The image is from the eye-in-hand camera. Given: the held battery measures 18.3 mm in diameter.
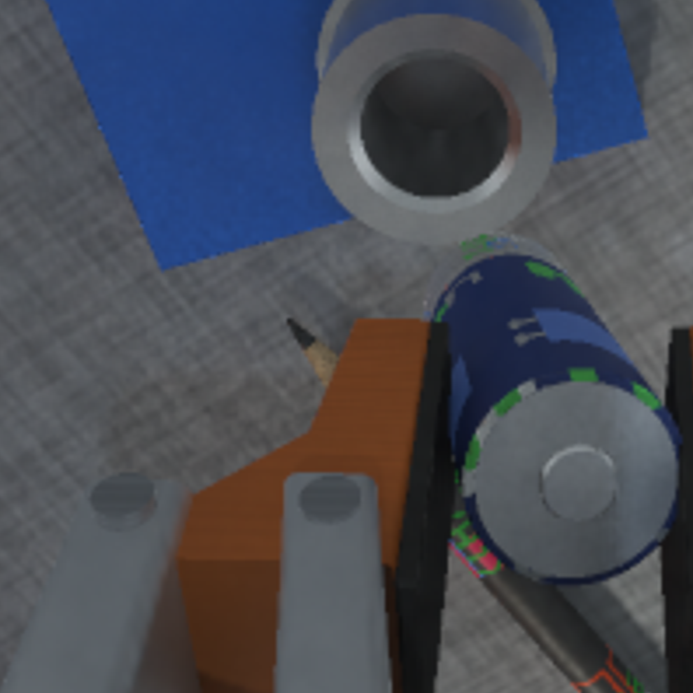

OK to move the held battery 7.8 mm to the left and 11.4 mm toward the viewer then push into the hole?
Not yet. Tilt the held battery's tail end 4° to the left and 13° away from the viewer, pivoting on its tip. Then make that move, and guide it straight in.
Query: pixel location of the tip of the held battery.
(498, 305)
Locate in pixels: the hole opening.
(435, 133)
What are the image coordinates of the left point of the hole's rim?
(359, 133)
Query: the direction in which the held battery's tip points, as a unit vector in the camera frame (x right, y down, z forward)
[-0.18, -0.18, 0.97]
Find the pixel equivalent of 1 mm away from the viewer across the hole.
6.8
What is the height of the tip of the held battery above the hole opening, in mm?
32.2
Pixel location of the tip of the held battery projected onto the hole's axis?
(432, 220)
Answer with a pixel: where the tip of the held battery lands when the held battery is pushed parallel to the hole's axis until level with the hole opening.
(492, 208)
